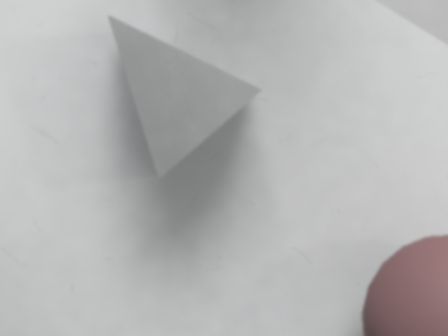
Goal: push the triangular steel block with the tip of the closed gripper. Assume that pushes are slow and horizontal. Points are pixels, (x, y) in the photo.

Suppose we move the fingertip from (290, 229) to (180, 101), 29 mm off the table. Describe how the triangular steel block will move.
It slides along with almost no turn.
